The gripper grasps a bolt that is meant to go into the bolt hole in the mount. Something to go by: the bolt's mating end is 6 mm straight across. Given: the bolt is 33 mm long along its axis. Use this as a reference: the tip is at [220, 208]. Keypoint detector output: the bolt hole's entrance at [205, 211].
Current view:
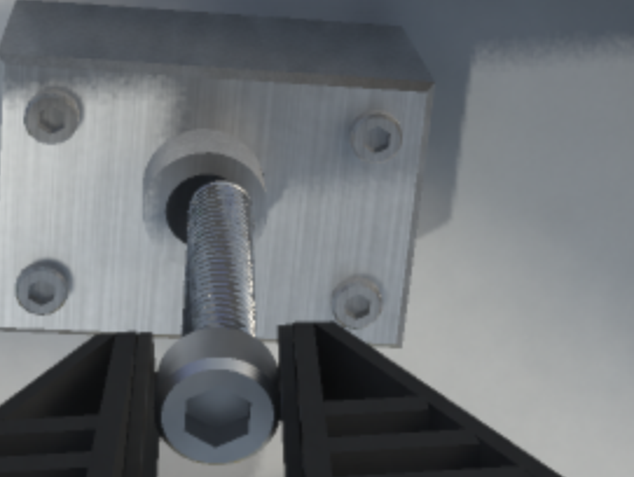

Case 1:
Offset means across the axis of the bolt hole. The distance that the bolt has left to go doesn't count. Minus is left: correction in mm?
-1.4 mm
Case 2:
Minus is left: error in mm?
1.4 mm
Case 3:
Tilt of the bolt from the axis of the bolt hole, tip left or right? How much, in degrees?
3.2° right
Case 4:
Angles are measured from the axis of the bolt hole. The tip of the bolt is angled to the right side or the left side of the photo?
It is angled to the right side.
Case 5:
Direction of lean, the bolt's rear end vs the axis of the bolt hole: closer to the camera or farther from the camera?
Farther
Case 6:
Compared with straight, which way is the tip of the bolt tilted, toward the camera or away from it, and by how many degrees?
Toward the camera, 5.0°
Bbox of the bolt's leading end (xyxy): [189, 180, 252, 235]
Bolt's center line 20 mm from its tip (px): [219, 322]
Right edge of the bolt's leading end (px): [252, 205]
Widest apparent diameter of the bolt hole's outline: 80 px
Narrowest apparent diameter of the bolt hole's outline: 74 px
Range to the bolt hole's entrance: 14.2 cm
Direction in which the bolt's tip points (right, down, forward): [-0.06, -0.36, 0.93]
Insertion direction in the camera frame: [-0.11, -0.27, 0.96]
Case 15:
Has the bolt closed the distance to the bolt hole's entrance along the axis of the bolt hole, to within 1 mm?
Yes
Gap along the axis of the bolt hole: 0.0004 m
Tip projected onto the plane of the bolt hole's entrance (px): [220, 206]
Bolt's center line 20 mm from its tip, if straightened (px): [231, 301]
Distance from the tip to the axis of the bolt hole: 0.0015 m
